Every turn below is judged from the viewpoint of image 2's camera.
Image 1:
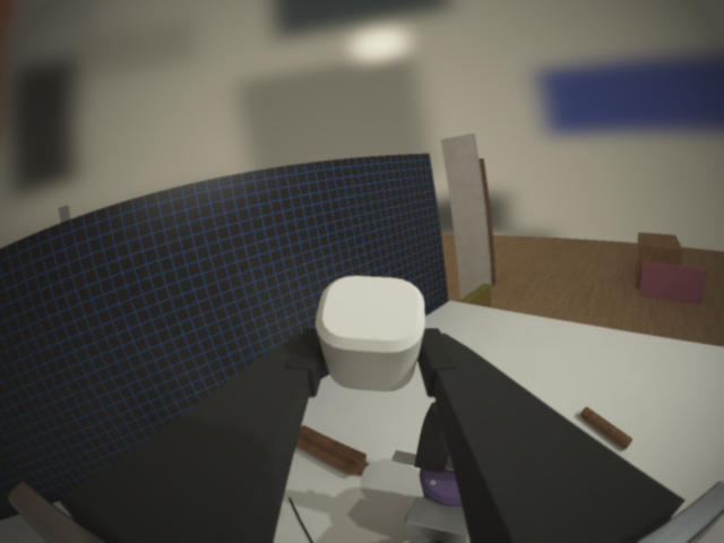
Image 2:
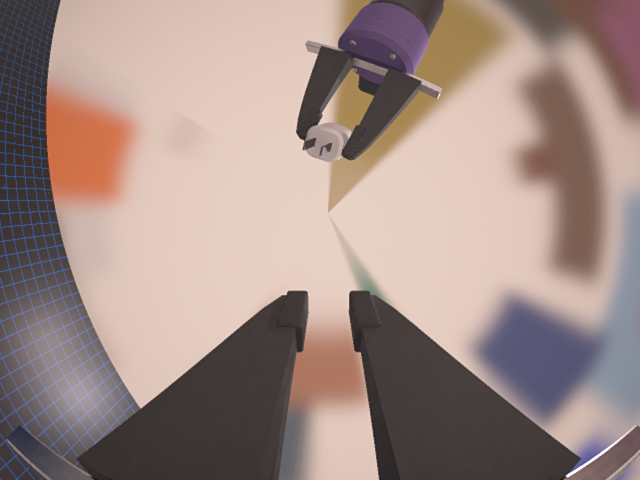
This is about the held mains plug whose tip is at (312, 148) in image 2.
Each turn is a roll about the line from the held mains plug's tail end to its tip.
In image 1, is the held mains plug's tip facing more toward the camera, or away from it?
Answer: Away

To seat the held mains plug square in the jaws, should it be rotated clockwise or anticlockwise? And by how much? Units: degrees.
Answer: 5 deg clockwise

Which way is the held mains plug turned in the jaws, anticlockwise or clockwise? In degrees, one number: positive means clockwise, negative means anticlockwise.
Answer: -5
